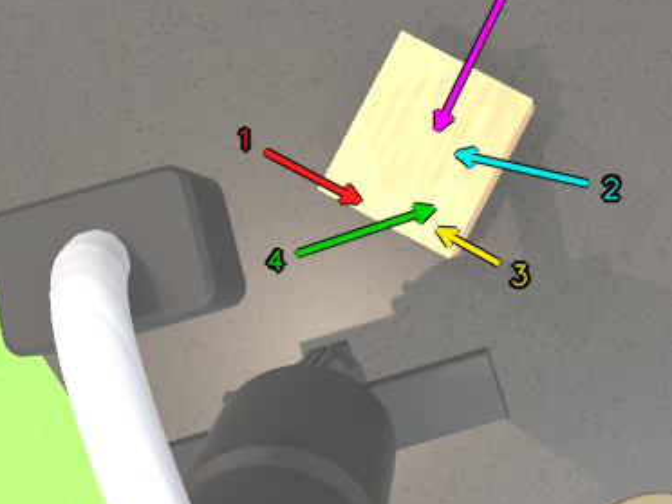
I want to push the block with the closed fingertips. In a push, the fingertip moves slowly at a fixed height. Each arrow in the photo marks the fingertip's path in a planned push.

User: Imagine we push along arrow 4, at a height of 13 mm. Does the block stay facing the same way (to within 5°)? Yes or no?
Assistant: No
